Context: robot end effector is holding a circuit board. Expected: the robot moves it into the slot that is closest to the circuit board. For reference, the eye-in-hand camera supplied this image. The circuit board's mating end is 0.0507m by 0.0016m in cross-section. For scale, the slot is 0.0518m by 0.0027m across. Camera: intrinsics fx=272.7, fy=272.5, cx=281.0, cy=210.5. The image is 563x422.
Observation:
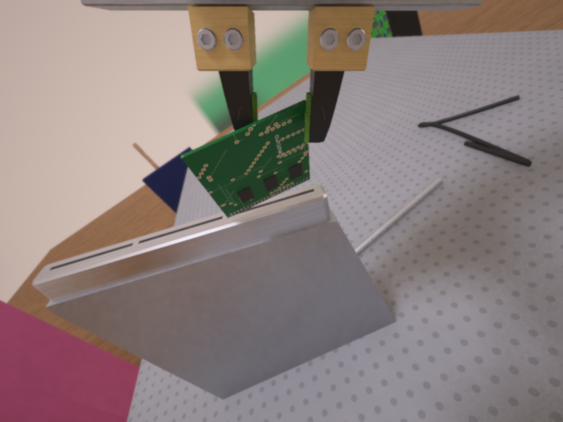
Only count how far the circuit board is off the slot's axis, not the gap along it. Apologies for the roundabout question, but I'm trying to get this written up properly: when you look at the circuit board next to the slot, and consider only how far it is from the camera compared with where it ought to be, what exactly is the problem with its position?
It's too close to the camera
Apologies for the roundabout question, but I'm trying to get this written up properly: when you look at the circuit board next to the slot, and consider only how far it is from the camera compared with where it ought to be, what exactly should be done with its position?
Move it farther from the camera
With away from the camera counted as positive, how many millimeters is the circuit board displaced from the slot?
-3 mm
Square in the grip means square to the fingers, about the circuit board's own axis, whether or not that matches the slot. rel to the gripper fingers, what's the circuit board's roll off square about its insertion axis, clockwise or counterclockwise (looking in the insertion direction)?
counterclockwise
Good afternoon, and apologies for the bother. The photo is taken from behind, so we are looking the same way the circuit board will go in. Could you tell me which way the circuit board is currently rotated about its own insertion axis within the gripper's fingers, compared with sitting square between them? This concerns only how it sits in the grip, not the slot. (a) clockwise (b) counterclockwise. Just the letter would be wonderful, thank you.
b
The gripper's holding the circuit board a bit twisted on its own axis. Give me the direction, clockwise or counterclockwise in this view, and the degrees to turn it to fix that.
Clockwise, 25.3°
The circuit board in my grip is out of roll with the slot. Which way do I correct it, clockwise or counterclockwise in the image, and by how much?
Clockwise, by 11.1°.
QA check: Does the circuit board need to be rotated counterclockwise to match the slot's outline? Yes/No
No
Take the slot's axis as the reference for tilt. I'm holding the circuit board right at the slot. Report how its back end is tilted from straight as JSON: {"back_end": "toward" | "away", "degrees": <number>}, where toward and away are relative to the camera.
{"back_end": "toward", "degrees": 31.0}
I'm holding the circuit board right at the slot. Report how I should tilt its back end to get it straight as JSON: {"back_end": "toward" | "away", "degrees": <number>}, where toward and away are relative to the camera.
{"back_end": "away", "degrees": 31.0}
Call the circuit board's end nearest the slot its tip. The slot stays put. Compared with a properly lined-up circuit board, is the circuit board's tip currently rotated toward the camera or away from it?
The tip is rotated 31.0° away from the camera.
